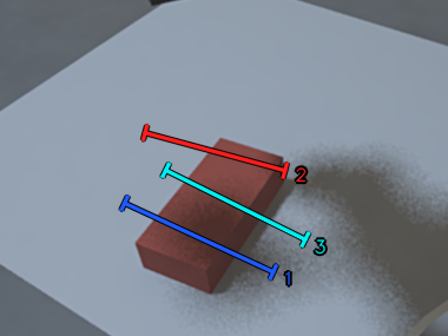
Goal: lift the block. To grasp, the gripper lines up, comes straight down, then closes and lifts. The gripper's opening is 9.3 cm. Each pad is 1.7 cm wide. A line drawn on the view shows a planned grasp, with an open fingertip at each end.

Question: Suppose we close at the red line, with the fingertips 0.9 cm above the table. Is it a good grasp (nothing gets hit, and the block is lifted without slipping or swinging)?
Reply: No.
